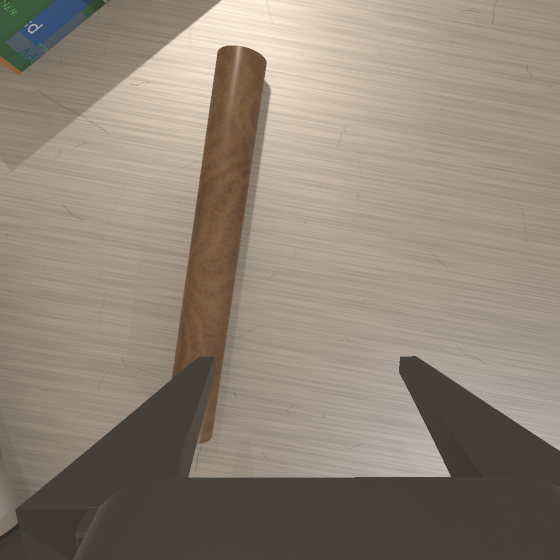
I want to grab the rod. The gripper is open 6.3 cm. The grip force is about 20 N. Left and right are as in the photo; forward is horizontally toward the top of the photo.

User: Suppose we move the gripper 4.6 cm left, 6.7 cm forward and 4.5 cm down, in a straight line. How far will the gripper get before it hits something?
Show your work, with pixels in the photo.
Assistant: Path of the gripper's tip: (307, 363) to (197, 188)
Height above the table: 6.2 cm to 1.7 cm
Nothing is in the way.
Answer: All the way

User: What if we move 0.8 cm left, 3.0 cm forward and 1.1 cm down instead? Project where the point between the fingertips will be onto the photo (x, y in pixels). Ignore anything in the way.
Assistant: (283, 274)

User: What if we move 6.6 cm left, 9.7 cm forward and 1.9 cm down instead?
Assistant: (129, 96)
